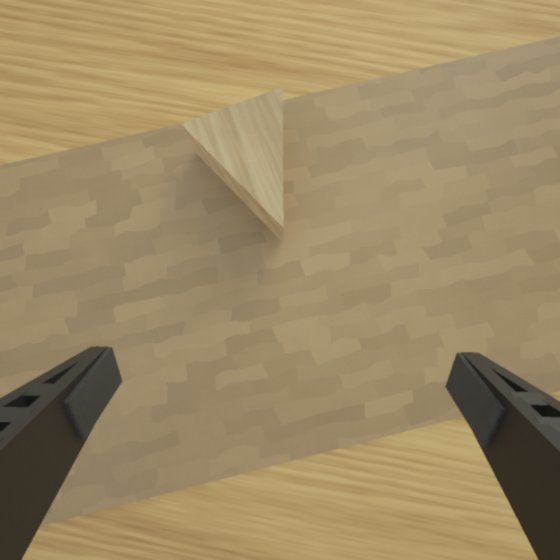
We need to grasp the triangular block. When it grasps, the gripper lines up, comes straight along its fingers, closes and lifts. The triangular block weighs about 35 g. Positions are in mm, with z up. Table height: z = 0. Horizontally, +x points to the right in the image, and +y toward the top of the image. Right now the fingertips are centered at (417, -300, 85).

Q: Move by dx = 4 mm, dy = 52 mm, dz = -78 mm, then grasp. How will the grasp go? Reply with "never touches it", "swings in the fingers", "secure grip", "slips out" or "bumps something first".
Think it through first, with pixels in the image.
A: Open fingertips: (206, 250) and (373, 252)
Their height above the table: 7 mm
Way in: clear.
Between the pads: nothing. They close 3 mm to the side of it.
Answer: never touches it
